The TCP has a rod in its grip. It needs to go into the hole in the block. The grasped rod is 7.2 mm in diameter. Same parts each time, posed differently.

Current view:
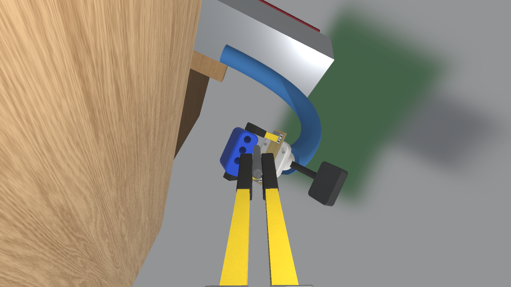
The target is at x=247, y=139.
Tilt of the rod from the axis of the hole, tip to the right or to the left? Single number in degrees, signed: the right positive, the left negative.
20
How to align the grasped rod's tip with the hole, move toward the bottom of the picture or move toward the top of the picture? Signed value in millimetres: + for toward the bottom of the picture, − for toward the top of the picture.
-3

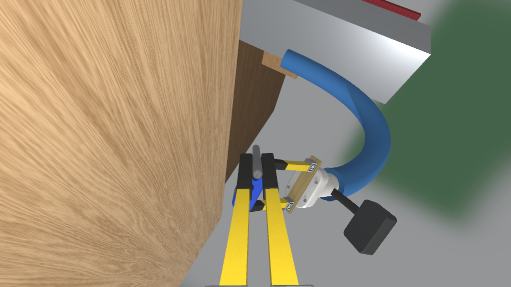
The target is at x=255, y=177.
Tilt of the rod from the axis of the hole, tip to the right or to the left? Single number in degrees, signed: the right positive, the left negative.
-1
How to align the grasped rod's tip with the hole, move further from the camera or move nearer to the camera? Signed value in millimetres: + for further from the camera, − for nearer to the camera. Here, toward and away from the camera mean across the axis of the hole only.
34

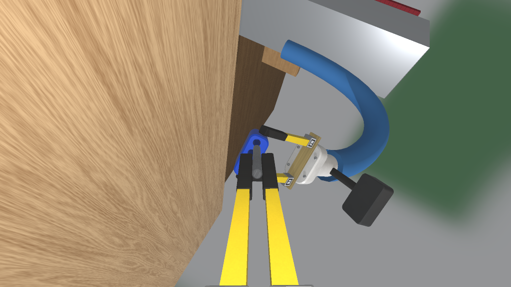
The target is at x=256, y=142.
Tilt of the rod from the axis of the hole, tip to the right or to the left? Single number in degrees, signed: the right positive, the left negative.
0
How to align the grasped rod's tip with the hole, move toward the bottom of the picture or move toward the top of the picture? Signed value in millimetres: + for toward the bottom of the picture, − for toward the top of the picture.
0

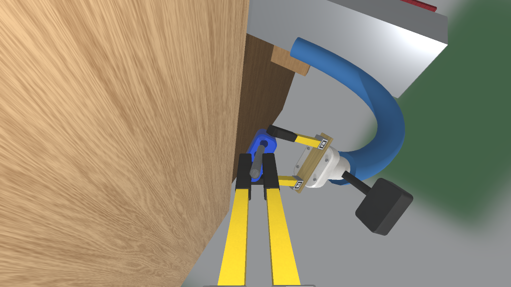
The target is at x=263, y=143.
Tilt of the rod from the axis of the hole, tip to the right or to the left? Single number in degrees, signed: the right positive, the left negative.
3
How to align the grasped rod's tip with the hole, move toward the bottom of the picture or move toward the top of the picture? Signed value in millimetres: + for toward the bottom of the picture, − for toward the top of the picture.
-3

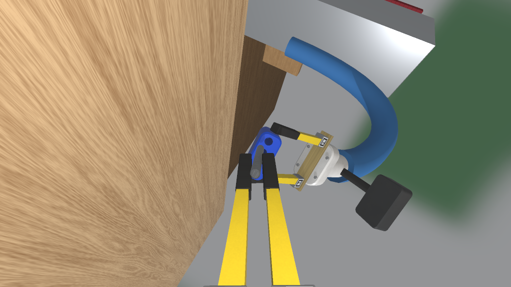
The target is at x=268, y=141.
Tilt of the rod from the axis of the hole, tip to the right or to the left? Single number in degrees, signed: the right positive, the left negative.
4
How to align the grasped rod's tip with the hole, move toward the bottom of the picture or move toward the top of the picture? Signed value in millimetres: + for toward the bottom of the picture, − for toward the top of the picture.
-6

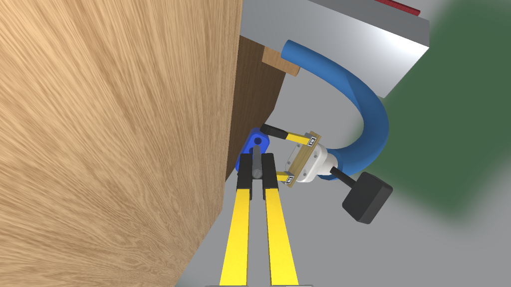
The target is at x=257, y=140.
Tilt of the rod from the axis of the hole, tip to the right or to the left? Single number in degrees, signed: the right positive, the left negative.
0
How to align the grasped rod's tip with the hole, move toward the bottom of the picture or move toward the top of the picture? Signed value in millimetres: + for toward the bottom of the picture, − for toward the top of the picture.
-1

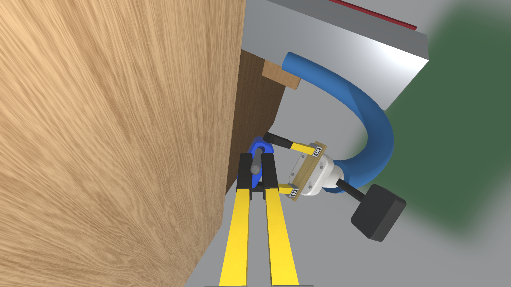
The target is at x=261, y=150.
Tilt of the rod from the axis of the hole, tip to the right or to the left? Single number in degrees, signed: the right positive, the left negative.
3
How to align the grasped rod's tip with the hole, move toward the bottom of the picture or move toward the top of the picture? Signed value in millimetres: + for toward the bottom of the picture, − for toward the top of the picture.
0

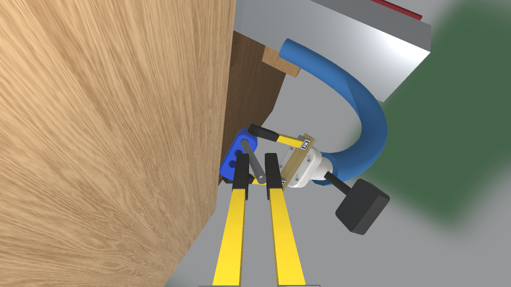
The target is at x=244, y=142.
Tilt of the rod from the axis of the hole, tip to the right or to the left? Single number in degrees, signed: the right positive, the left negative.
-14
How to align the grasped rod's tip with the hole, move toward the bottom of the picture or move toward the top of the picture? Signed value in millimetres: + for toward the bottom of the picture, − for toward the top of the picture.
2
